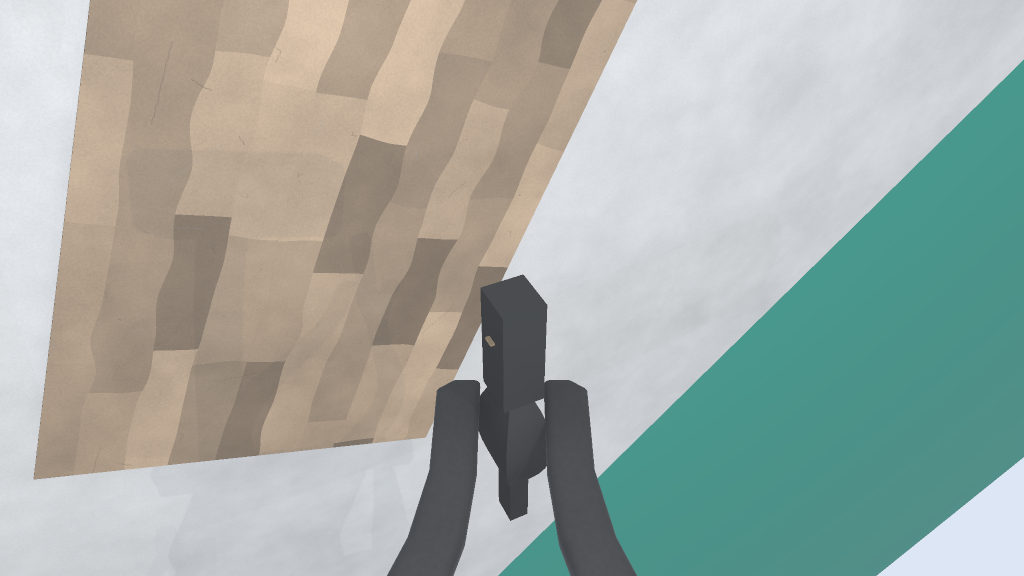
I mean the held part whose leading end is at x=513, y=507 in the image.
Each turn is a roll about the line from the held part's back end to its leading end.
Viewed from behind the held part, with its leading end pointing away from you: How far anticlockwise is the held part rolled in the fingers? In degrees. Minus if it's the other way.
26
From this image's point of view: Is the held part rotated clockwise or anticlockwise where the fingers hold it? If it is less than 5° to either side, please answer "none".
anticlockwise
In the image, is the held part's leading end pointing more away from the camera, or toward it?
away
